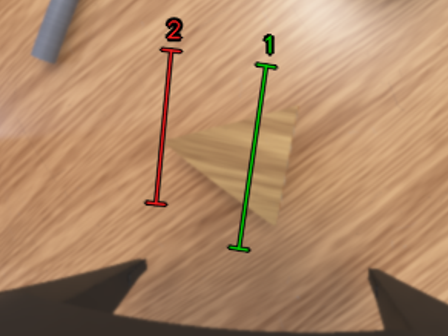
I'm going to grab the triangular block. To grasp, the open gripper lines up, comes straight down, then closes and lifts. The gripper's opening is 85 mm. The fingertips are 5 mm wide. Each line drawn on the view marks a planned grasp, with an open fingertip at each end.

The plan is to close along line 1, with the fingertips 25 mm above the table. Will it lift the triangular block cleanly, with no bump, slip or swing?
Yes
